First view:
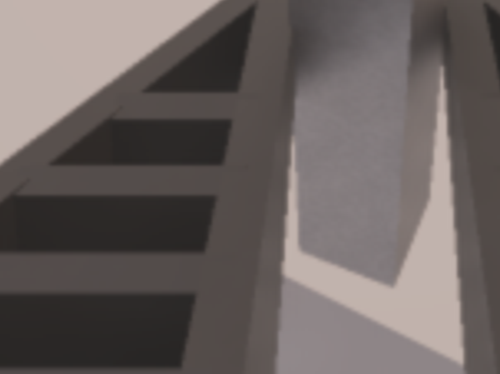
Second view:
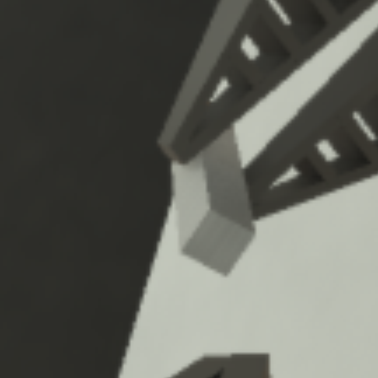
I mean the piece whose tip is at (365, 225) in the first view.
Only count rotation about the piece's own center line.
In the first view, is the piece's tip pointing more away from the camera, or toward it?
Away
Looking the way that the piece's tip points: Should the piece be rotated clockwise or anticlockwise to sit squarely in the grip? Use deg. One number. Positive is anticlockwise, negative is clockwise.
22
